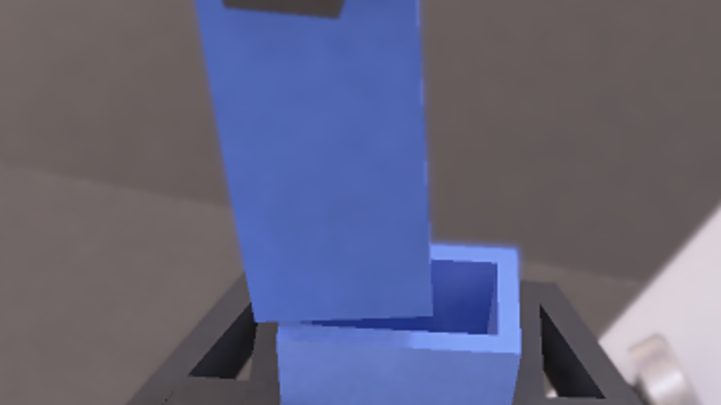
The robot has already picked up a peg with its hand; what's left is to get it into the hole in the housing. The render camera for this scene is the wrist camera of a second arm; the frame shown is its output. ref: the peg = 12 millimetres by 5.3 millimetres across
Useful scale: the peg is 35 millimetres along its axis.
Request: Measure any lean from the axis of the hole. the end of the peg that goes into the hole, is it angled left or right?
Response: right
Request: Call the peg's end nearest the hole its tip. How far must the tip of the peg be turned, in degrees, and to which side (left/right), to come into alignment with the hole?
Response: 5.2 degrees, left
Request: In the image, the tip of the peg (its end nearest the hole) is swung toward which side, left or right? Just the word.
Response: right
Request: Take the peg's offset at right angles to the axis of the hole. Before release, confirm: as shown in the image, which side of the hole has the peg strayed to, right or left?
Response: Left
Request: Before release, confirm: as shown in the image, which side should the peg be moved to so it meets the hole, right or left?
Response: Right
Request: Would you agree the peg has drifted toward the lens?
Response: Yes
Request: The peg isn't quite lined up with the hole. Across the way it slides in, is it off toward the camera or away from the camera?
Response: toward
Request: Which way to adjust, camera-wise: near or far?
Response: Far.
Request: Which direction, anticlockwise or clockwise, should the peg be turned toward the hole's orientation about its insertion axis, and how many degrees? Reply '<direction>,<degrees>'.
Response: clockwise,2.4
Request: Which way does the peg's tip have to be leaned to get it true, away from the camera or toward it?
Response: Away
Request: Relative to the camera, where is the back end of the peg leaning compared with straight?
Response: Away from the camera
